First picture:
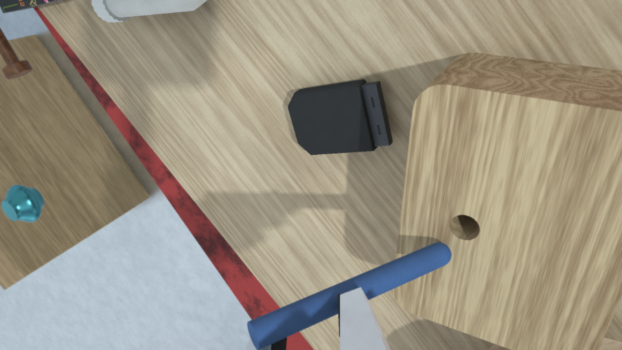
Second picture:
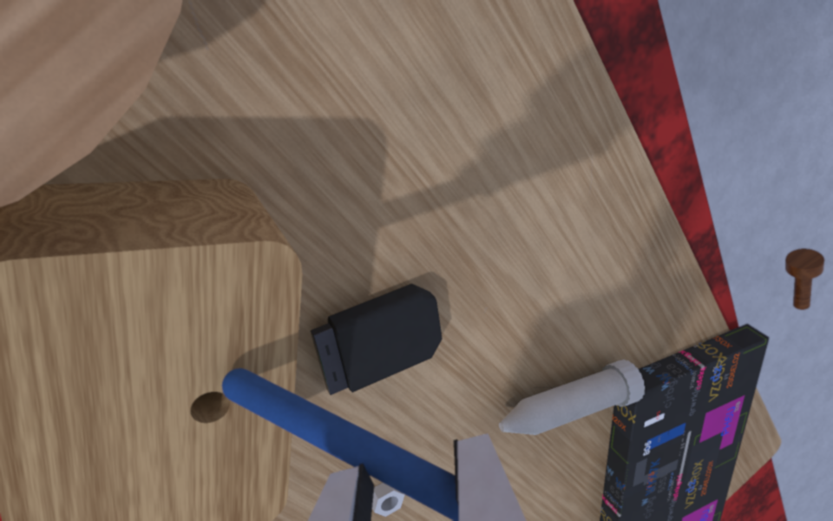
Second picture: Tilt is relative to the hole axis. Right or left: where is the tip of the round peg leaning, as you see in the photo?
left
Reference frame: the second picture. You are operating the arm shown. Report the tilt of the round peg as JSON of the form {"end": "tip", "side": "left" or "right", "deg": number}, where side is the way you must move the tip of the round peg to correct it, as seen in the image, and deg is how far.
{"end": "tip", "side": "right", "deg": 32}
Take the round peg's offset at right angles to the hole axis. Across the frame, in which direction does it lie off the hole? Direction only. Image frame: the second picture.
right
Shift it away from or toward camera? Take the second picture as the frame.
Away
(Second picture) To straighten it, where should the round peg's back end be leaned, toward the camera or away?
It should be leaned toward the camera.
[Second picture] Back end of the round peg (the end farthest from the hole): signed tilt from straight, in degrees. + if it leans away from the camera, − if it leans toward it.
7°
